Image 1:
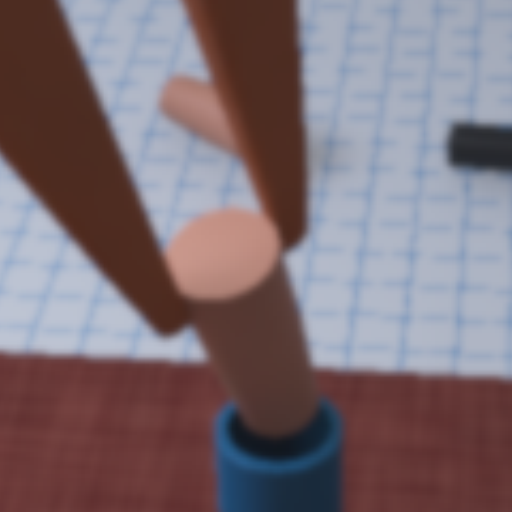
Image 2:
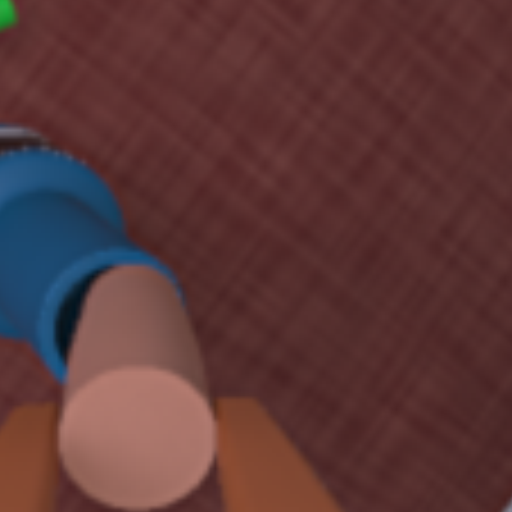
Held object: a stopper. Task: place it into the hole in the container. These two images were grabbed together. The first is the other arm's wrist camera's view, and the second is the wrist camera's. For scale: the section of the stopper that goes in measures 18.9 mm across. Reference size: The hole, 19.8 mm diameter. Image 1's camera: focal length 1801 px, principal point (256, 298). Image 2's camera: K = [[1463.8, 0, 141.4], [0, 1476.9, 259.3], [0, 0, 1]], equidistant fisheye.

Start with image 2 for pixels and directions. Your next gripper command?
Swing the stopper's back end 17 deg right and 4 deg up in the image, pivoting on its tip. Move the stopper 2 mm left and 3 mm down in the image. Then push it straight in.
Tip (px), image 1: (280, 403)
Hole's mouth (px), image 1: (279, 426)
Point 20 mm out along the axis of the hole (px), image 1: (277, 343)
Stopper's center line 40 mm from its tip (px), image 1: (228, 270)
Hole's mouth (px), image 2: (114, 326)
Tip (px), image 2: (133, 310)
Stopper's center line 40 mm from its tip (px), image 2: (137, 423)
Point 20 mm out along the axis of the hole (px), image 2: (155, 366)
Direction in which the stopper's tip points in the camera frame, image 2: [-0.02, -0.33, 0.94]
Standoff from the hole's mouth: 2 mm
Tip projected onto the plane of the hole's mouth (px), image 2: (128, 306)
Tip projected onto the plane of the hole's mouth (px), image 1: (280, 412)
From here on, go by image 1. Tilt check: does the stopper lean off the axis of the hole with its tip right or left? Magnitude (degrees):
Right, 12 deg
